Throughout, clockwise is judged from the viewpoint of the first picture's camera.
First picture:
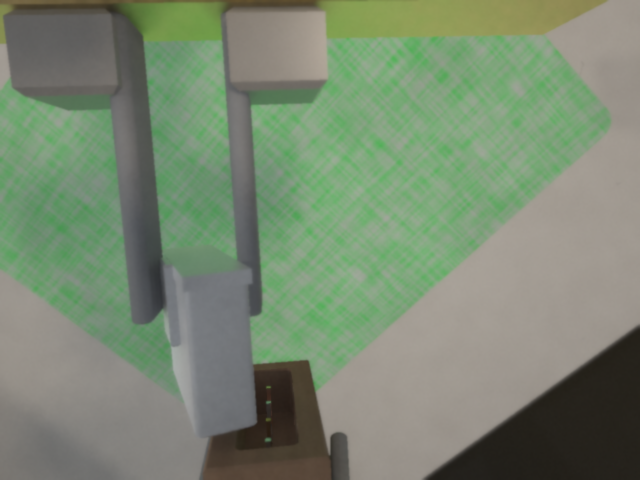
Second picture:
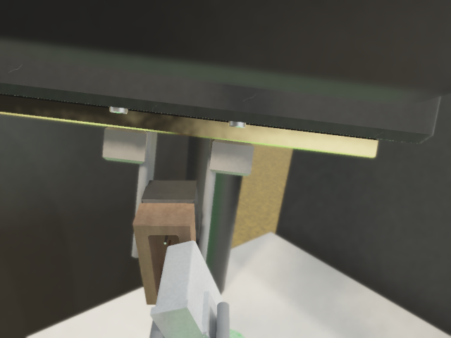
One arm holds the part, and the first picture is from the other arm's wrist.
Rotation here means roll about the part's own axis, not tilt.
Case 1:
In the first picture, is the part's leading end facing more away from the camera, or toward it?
away
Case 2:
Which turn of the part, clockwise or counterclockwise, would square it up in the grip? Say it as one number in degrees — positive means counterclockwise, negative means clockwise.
-18
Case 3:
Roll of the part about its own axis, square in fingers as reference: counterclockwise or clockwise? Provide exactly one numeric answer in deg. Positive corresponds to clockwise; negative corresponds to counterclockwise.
-18
